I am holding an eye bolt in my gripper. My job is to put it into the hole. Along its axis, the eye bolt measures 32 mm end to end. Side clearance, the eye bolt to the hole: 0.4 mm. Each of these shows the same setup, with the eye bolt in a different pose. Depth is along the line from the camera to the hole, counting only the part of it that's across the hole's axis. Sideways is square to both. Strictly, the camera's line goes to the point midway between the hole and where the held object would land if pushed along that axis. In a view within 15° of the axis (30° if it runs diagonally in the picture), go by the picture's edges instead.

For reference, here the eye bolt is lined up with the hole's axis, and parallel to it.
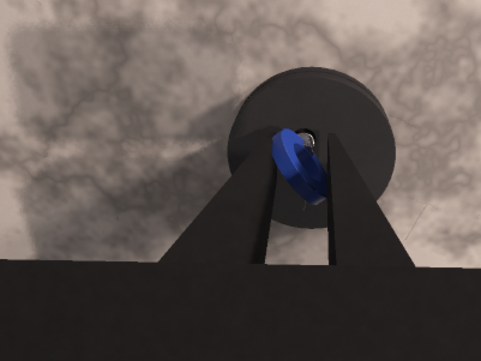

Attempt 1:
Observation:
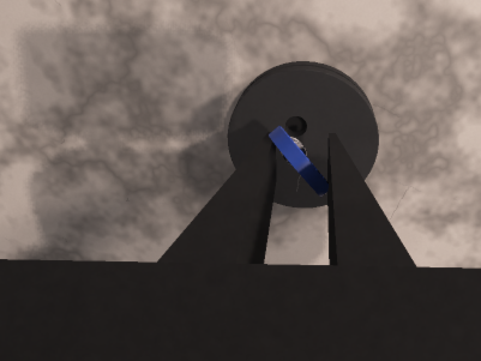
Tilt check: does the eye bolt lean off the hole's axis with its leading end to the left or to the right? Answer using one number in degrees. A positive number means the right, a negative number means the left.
-11.7

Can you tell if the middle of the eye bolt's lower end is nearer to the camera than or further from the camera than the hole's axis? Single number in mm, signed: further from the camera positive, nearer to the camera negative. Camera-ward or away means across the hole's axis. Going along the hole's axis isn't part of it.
-0.9

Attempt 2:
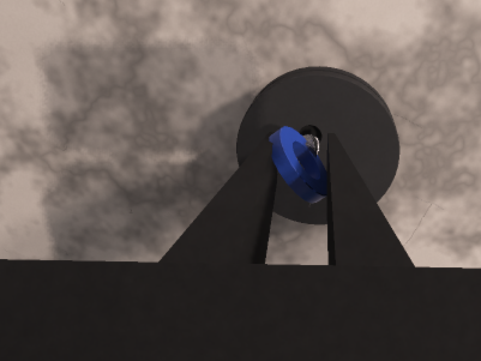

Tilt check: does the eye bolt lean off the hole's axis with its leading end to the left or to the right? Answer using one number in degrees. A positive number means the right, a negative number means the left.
5.0

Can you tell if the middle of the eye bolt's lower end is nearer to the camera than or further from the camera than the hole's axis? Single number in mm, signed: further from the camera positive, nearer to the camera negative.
0.0

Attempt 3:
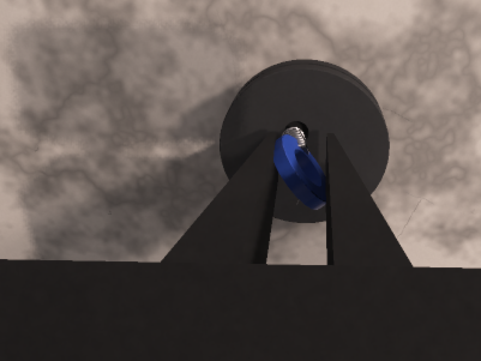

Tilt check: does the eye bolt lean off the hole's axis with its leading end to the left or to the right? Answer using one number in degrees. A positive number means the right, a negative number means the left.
-14.2

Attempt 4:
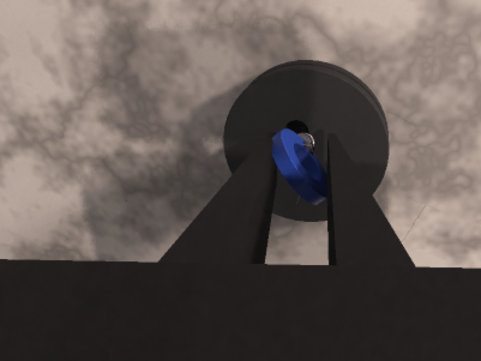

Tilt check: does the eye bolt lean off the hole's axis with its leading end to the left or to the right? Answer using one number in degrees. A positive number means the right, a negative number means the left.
-6.6

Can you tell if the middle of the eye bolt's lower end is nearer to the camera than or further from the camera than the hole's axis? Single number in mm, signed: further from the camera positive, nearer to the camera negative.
0.7

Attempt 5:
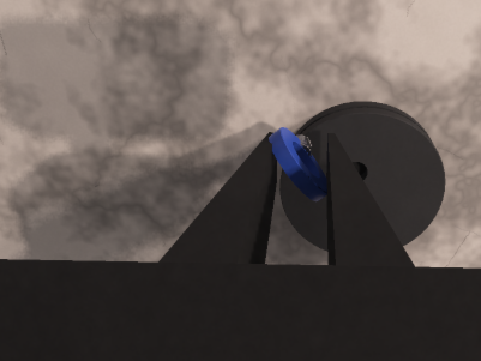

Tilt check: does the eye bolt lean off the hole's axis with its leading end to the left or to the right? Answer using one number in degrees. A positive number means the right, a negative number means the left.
-2.9

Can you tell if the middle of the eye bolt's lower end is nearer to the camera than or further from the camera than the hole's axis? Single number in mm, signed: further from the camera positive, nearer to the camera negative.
-12.4
